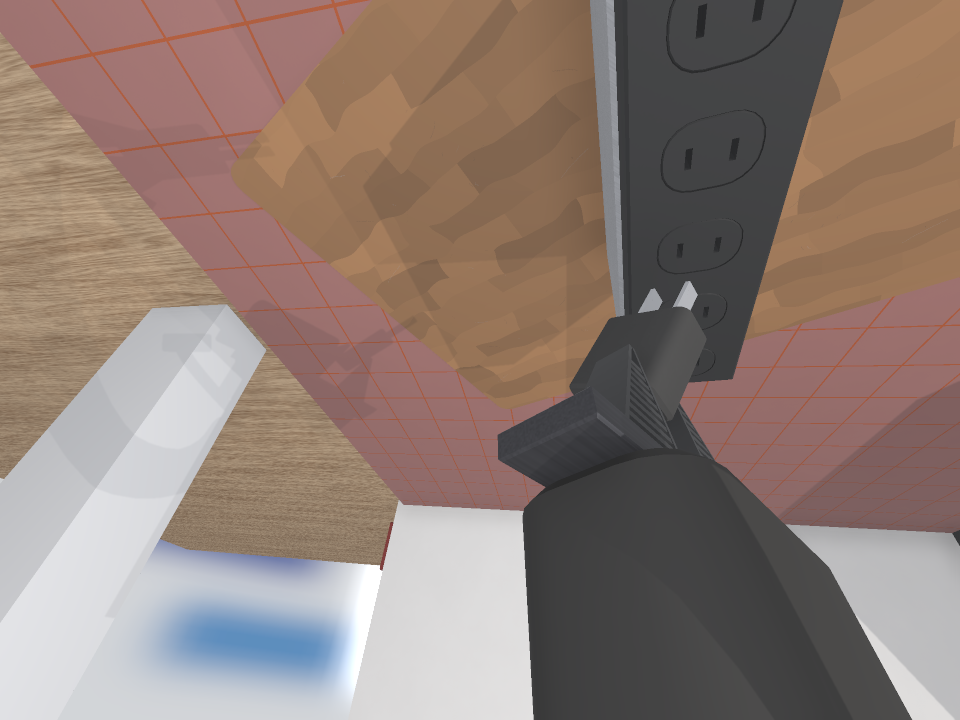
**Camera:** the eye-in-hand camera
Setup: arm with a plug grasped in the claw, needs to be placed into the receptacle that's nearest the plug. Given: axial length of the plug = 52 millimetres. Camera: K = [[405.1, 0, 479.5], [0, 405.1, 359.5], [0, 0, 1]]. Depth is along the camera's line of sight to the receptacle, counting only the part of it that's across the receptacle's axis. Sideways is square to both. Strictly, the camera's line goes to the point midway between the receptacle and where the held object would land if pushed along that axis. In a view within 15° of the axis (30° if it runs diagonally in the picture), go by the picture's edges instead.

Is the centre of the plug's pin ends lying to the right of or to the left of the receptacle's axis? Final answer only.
left
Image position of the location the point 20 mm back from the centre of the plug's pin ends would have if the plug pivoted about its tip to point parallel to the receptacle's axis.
[685, 333]
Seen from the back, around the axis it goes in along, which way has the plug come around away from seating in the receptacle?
Counterclockwise
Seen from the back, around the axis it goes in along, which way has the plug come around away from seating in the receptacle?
Counterclockwise
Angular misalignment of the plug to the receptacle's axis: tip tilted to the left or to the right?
right
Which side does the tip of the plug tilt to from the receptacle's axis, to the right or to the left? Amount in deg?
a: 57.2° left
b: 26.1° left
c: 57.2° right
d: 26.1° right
d
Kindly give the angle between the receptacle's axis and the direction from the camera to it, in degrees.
40.3
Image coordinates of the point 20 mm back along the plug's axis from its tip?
[653, 330]
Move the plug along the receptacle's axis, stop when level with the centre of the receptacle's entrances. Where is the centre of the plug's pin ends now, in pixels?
[663, 254]
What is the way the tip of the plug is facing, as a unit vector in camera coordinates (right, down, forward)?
[0.54, -0.72, 0.43]
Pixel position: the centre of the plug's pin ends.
[673, 291]
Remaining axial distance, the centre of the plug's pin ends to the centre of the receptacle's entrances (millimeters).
21 mm
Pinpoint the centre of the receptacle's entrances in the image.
[698, 248]
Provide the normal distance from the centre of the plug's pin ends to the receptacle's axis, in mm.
12
